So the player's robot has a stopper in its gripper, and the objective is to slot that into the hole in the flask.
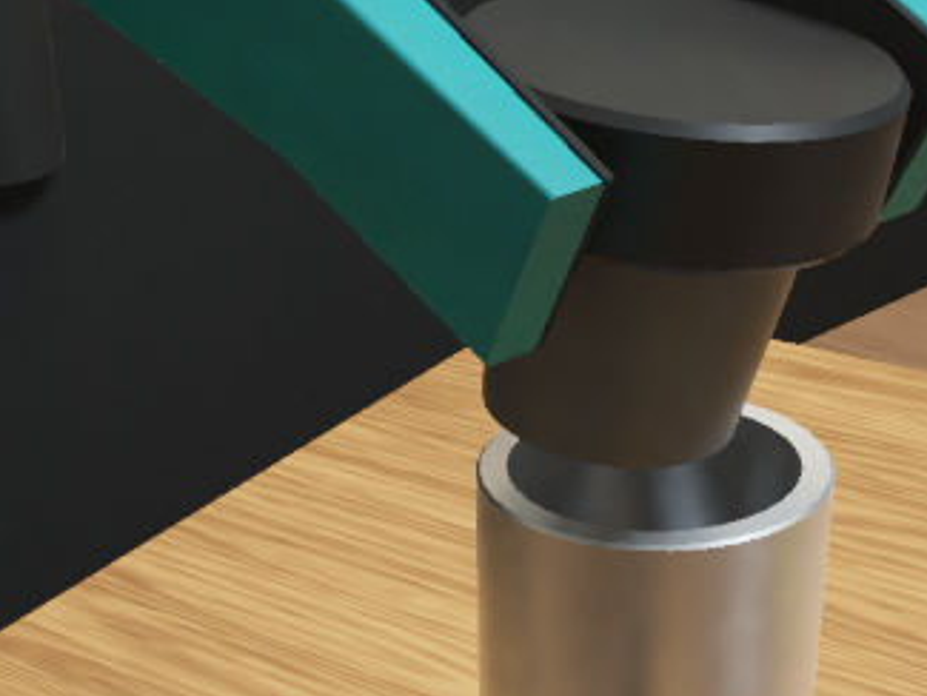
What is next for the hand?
Swing the stopper's top 9 deg left, pivoting on its leading end. Move the stopper 4.4 mm right and 5.3 mm away from the camera. Then slide it straight in.

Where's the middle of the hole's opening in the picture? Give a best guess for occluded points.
(652, 462)

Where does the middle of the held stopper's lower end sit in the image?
(607, 407)

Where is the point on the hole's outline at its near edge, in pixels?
(651, 531)

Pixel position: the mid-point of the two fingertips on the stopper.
(753, 204)

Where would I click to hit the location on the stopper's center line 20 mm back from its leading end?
(646, 209)

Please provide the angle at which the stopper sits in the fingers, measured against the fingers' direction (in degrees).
71

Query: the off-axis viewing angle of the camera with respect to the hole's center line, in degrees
63

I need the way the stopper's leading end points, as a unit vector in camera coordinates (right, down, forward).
[-0.05, 0.82, 0.57]

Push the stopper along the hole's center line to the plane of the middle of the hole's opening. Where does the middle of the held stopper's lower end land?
(605, 486)

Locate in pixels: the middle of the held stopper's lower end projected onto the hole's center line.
(655, 384)
